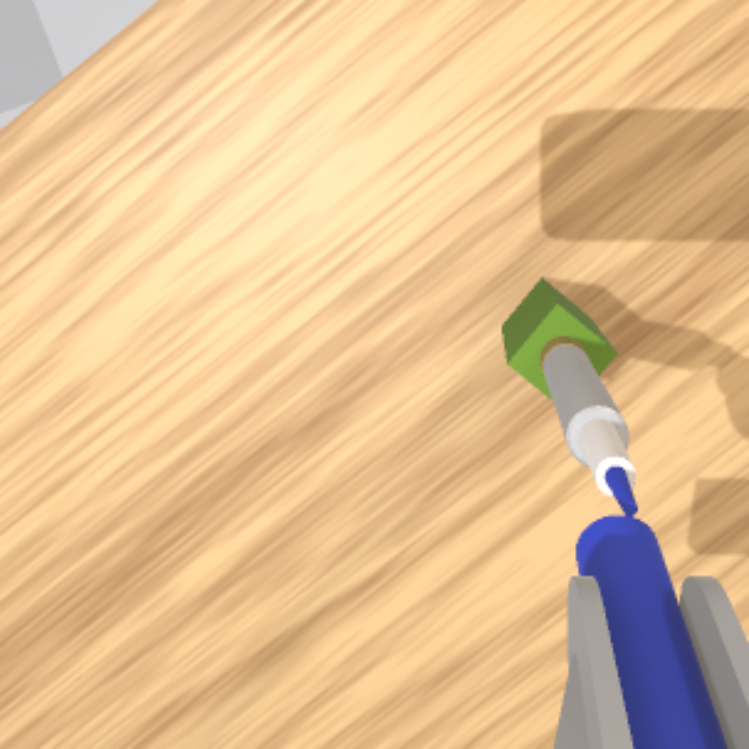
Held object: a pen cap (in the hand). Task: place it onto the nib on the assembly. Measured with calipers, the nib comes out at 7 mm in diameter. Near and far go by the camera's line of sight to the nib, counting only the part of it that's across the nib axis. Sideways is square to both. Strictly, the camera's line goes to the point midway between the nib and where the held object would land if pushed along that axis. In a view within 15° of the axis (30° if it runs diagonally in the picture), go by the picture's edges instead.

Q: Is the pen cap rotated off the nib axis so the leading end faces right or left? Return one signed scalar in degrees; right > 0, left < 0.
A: 4.7
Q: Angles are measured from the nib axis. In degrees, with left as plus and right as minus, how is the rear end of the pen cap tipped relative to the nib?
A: +4.7°
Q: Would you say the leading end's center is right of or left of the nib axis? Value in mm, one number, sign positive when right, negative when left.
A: -3.8
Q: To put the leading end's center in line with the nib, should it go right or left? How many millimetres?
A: 3.8 mm right
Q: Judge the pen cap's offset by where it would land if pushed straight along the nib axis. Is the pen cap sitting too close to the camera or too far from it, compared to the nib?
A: Too far
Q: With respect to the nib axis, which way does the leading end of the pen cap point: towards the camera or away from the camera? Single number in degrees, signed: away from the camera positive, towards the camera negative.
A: -11.2
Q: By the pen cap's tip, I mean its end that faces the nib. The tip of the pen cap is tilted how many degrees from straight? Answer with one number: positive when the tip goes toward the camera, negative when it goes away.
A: +11.2°
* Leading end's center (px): (616, 549)
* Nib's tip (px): (630, 508)
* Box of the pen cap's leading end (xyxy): [575, 513, 657, 583]
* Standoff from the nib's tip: 2.6 mm
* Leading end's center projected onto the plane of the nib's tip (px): (613, 539)
